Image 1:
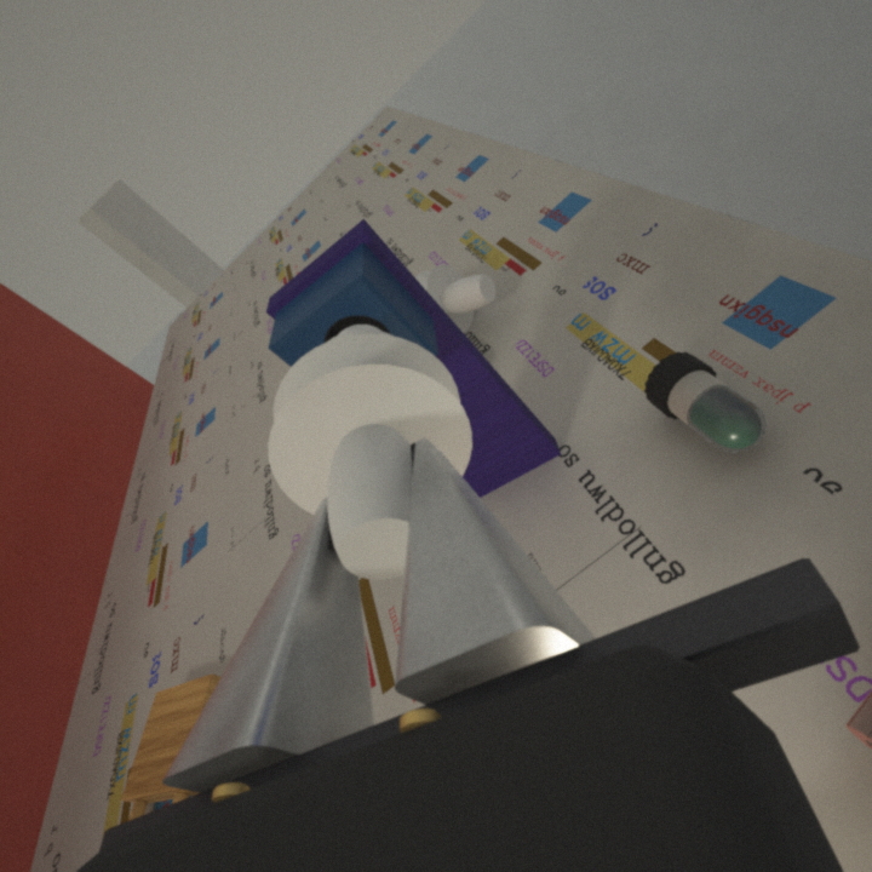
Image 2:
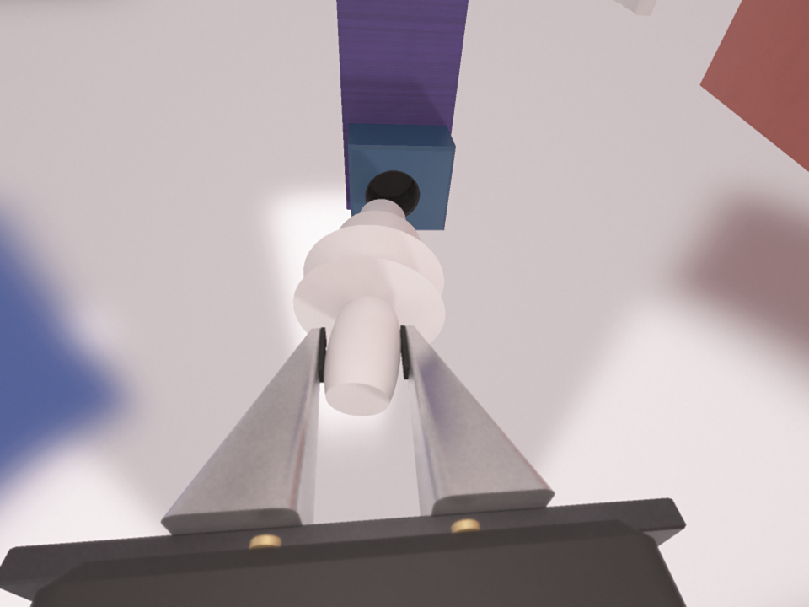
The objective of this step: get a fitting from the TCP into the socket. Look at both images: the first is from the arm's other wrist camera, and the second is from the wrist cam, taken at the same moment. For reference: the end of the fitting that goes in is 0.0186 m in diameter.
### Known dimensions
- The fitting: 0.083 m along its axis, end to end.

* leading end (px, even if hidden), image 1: [362, 350]
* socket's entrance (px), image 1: [359, 345]
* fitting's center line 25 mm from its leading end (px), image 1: [366, 392]
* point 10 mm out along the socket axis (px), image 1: [358, 363]
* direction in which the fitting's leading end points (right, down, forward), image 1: [-0.16, -0.59, 0.80]
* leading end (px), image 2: [382, 218]
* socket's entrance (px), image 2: [392, 196]
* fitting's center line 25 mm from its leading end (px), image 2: [377, 258]
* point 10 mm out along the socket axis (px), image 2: [394, 208]
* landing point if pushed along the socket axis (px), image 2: [381, 203]
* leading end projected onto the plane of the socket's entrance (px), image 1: [362, 330]
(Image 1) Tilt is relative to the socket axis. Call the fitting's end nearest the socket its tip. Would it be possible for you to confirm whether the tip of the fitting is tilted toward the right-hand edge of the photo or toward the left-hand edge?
It is tilted toward the left-hand edge.
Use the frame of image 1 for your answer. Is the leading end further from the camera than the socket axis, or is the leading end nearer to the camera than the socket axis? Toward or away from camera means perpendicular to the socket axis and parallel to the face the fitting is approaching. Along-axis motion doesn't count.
nearer
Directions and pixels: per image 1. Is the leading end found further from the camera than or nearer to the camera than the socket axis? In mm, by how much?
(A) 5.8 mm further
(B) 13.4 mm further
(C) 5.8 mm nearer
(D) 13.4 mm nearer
C
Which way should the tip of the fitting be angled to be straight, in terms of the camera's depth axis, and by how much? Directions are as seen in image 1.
Toward the camera, 7°
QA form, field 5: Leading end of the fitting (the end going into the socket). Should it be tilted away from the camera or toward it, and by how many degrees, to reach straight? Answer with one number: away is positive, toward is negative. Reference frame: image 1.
-7°
